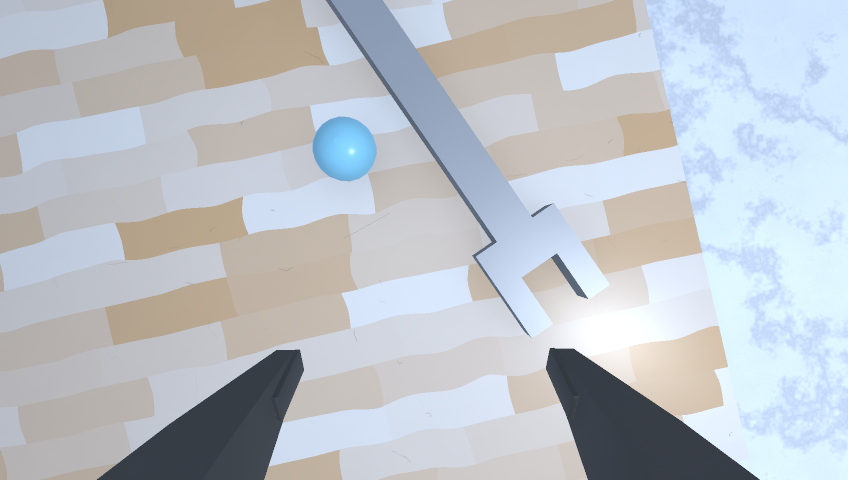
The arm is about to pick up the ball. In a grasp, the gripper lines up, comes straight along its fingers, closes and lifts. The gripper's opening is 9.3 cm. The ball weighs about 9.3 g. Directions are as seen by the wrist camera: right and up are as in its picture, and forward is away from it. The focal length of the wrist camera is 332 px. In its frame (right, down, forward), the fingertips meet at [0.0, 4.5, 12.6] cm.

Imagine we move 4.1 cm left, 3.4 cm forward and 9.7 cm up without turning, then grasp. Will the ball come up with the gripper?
Yes

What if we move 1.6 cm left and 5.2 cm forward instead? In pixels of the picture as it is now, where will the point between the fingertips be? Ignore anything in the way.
[393, 324]

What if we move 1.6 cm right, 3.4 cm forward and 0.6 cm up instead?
[458, 320]

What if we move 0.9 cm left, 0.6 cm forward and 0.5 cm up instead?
[401, 340]

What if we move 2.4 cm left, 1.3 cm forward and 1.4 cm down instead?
[368, 381]

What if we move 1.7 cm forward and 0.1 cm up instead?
[424, 342]

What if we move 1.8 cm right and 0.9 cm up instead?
[472, 336]

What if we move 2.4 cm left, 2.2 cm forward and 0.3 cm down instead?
[371, 347]
